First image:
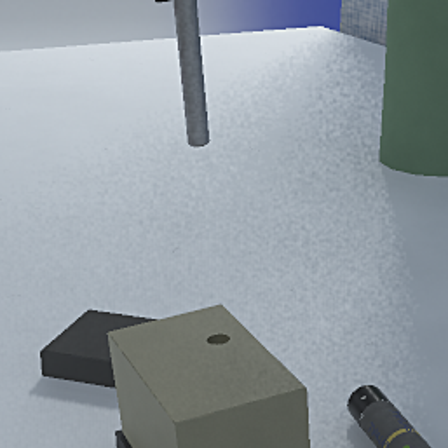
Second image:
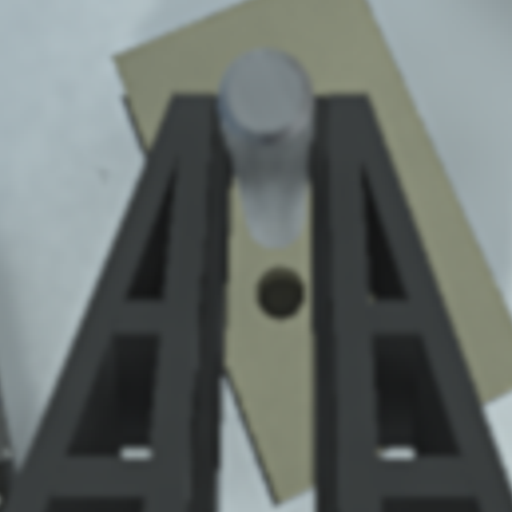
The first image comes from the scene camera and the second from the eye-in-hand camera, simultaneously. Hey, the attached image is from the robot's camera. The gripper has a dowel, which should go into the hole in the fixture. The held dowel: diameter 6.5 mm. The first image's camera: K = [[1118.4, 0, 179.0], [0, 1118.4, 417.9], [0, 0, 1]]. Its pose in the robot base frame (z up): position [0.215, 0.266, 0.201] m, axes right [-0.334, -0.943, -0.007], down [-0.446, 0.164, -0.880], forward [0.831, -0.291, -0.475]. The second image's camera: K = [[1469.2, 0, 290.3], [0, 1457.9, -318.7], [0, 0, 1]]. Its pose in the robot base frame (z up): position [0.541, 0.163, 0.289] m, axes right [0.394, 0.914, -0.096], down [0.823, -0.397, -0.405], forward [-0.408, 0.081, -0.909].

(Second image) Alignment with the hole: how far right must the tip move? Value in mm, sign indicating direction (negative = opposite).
0.2
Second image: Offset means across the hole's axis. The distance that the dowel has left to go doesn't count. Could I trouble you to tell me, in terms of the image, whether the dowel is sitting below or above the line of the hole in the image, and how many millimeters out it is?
Above, 3.6 mm
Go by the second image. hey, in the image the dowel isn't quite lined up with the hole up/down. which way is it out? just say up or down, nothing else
up
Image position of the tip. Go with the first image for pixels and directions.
(199,144)
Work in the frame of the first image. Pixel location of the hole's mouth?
(218,339)
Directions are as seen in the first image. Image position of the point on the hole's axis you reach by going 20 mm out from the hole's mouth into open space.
(212,283)
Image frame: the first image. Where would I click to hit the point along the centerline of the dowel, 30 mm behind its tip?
(188,39)
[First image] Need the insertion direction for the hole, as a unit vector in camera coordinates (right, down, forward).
[0.11, 0.86, 0.50]
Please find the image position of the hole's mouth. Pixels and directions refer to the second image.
(280,293)
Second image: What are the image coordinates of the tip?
(275,218)
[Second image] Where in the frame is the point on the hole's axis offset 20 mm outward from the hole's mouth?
(279,283)
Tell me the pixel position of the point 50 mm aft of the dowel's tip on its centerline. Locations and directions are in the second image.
(269,148)
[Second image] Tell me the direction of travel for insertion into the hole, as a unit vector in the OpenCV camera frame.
[0.00, 0.44, 0.90]
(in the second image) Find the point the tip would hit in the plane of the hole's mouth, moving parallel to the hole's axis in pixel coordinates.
(279,268)
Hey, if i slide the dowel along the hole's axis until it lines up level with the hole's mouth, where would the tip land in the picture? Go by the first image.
(218,344)
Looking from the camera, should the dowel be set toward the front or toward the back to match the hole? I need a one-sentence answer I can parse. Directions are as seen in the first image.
It should be set toward the back.
